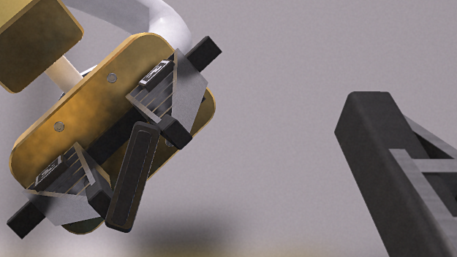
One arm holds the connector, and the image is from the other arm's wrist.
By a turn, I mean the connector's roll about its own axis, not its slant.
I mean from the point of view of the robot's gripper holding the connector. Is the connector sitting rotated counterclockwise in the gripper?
no
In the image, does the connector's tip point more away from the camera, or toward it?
toward
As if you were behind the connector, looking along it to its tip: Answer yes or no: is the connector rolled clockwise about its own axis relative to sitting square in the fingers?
yes
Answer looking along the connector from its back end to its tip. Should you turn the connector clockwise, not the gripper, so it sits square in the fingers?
no
